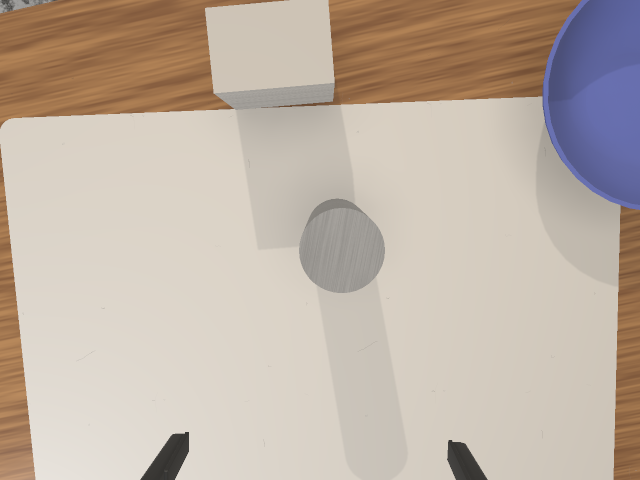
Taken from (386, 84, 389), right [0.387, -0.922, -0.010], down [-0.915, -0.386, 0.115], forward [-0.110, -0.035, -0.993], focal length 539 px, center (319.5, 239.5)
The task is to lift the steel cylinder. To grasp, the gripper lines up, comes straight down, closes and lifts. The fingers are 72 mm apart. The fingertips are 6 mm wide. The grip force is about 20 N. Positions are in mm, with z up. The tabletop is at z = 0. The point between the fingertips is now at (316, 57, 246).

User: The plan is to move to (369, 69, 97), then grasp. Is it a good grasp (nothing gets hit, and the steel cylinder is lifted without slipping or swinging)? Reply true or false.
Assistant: false
